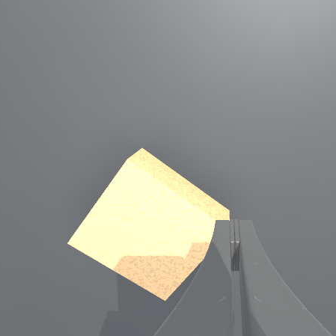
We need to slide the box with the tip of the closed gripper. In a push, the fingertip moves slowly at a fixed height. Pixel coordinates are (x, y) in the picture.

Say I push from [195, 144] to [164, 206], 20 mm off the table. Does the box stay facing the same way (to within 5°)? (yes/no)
yes
